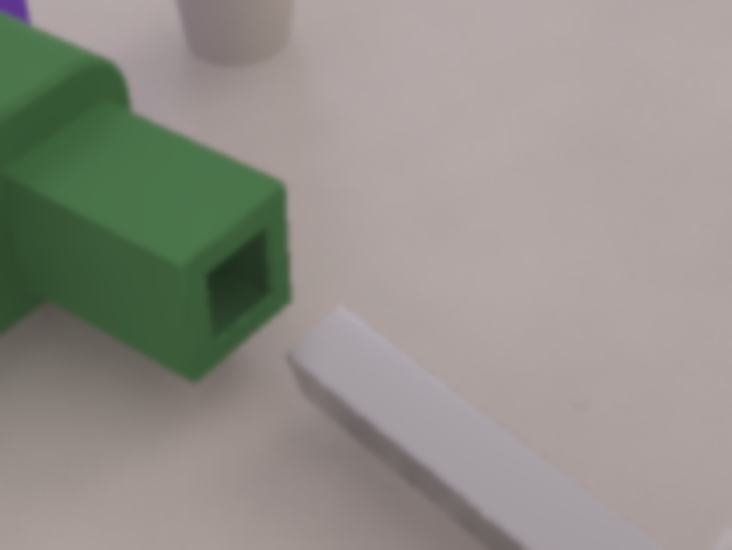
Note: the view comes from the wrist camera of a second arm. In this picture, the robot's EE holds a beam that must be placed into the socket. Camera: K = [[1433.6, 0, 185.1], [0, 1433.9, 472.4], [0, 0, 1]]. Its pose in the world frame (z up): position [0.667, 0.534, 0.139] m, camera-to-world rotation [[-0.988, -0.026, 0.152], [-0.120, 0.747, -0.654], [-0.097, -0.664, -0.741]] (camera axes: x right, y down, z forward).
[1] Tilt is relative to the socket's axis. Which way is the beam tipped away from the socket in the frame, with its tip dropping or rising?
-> rising
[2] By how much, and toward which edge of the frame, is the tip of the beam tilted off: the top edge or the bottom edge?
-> 8.5° toward the top edge
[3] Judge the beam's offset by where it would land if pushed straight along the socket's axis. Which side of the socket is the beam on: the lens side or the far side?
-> the far side
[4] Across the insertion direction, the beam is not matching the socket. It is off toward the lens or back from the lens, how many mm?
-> Back from the lens, 7.1 mm.
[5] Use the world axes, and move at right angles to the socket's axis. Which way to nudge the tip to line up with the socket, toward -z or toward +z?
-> +z
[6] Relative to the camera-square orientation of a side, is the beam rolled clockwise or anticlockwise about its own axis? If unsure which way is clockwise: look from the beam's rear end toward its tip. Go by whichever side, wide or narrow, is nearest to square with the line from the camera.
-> Clockwise
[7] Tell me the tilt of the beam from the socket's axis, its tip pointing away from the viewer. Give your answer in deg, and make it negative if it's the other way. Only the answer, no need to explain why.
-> 7.1
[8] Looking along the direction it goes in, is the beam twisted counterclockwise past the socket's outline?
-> Yes.
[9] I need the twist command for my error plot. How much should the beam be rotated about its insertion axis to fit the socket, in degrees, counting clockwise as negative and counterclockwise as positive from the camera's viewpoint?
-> -15.1°
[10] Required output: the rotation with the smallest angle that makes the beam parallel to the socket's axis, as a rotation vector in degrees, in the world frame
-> [0, 0, 11]
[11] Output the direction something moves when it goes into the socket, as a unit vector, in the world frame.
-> [0.81, -0.58, 0.00]
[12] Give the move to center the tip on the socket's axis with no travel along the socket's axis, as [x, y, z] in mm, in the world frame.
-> [1.4, 2.0, 7.2]
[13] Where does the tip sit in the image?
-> (322,351)
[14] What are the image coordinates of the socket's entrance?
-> (241,285)
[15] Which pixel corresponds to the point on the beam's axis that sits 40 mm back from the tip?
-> (551,531)
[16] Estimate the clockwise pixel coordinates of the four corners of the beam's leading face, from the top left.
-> (284,353), (342,303), (358,349), (303,397)
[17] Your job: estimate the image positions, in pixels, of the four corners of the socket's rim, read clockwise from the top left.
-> (208,275), (267,228), (272,295), (215,342)
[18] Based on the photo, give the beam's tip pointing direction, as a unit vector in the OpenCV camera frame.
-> [-0.59, -0.56, 0.58]
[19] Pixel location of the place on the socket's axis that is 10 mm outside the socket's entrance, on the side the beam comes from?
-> (301,316)
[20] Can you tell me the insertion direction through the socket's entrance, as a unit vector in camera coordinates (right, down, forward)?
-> [-0.73, -0.45, 0.50]
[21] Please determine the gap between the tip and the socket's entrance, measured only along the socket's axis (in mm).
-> 11.1 mm
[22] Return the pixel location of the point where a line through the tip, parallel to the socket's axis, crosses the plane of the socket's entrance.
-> (257,317)
